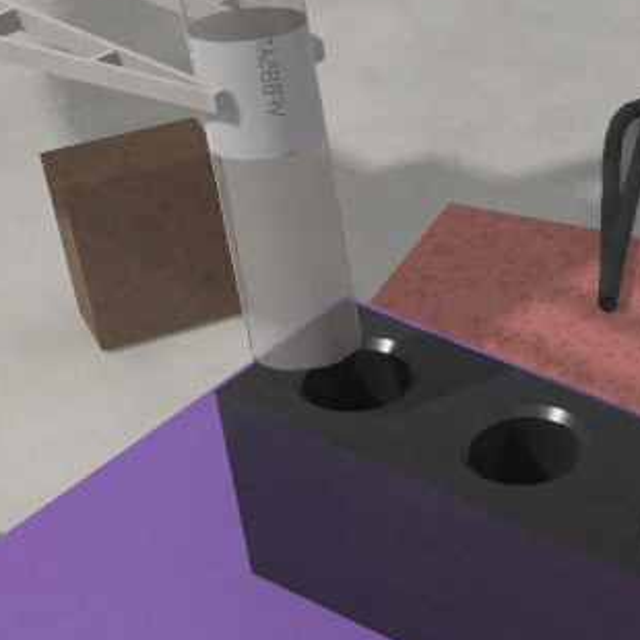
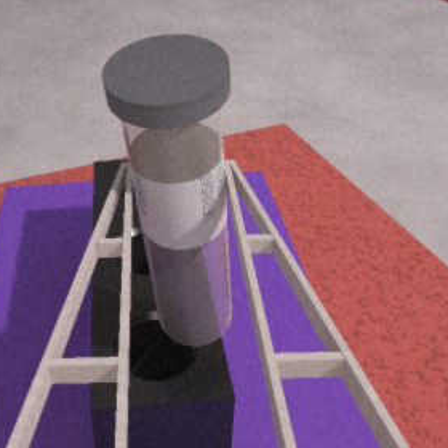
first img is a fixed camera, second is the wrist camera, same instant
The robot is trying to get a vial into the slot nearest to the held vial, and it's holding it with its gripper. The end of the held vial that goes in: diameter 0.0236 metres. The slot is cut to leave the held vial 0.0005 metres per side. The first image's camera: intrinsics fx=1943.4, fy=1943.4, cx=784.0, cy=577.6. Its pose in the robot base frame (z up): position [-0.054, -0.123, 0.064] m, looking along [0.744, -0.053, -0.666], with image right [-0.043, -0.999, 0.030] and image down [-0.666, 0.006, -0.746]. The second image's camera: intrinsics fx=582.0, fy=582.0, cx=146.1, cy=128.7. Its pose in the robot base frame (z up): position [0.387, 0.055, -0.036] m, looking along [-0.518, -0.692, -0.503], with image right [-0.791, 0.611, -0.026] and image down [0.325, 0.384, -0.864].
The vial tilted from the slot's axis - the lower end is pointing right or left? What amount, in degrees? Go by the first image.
1° right
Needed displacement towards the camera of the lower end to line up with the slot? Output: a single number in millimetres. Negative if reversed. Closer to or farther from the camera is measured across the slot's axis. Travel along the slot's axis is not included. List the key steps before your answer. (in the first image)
The first image: lower end at (307, 349), slot at (356, 373)
The second image: lower end at (195, 314), slot at (156, 344)
Let g be the gap along the axis, d the offset away from the first image's camera, and s the offset to the right in the first image
s ≈ -9.8 mm
In the first image it looks 6.4 mm out along the axis: 0.82 g + 0.58 d + 0.01 s = 6.4
In the second image it looks 8.8 mm out along the axis: 0.64 g - 0.59 d + 0.5 s = 8.8
Solving: g = 13.8 mm, d = -8.3 mm
So: -8.3
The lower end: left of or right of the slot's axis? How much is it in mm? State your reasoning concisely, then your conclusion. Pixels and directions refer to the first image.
Lower end at (307, 349), slot at (356, 373)
Gap along the axis ≈ 13.9 mm
Pushed straight in, it lands at (315, 400)
Its miss has a component of 44.8 px left
Scale that way ≈ 4.58 px/mm
Offset = 44.8 / 4.58 = 9.8 mm
So: 9.8 mm left
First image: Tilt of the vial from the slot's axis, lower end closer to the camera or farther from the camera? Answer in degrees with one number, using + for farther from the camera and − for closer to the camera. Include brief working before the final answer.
If it were straight, the vial would be seen about 56° from end-on
It's seen about 66° from end-on
Its upper end leans 66 - 56 = 10° farther from the camera, so its lower end points closer to the camera
So: -10
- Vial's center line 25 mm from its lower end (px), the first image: (287, 240)
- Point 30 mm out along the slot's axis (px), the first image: (340, 259)
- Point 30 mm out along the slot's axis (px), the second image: (154, 278)
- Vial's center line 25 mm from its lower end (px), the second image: (189, 265)
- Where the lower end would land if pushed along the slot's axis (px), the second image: (194, 343)
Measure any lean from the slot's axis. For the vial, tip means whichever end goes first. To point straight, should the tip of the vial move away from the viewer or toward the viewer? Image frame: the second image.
toward
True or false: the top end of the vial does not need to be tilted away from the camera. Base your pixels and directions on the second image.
False
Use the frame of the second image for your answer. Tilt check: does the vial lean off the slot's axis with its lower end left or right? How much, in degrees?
5° right
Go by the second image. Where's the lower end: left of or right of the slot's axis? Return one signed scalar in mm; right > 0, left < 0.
12.8
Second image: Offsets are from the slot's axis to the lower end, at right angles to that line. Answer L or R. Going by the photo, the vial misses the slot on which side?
R
